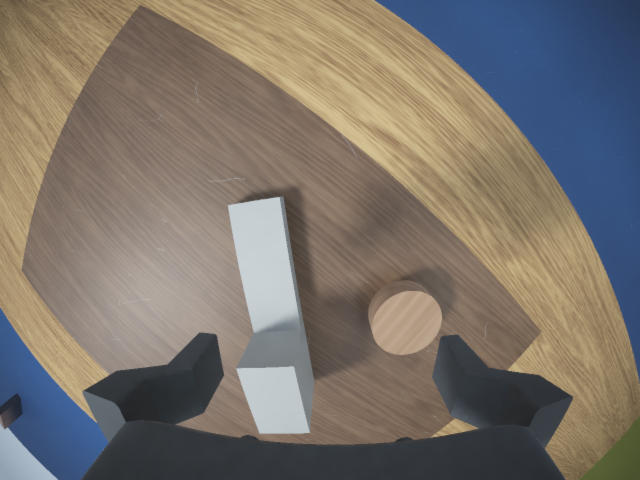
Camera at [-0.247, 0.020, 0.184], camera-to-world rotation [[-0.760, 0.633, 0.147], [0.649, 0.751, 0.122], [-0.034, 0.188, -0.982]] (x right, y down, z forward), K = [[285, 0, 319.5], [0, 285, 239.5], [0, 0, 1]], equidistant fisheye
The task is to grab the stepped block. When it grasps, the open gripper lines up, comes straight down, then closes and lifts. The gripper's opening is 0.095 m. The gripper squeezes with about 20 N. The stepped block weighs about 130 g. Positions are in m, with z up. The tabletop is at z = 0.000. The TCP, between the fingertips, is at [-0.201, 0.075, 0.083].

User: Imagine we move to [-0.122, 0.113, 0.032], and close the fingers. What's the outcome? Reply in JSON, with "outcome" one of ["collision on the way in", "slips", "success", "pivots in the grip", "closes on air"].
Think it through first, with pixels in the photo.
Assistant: Open fingertips: [216, 400] and [344, 409]
Their height above the table: 0.032 m
Way in: clear.
The fingers overlap it by 0.025 m from their tips.
Width at the pads: 0.033 m
Once gripped, the pads press on it head-on.
Weight: about 130 g
Center of mass: [277, 347], 0.045 m horizontally from the middle of where it's gripped
The pads can hold that.
Answer: {"outcome": "success"}
